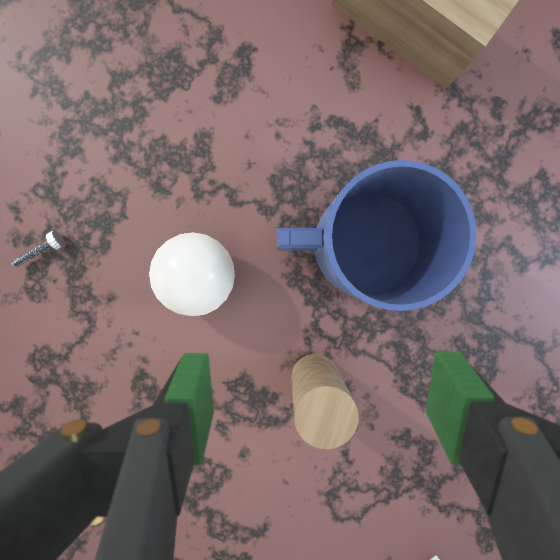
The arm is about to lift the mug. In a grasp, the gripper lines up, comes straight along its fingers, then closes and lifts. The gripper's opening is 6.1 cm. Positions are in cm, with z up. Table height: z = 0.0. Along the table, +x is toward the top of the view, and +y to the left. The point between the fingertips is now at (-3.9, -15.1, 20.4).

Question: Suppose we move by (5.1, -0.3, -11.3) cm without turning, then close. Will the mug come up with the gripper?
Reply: No

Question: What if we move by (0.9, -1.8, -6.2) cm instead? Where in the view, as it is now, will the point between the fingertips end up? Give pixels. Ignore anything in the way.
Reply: (348, 321)

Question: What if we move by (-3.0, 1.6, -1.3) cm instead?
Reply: (266, 465)

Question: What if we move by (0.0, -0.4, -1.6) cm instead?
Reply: (328, 368)
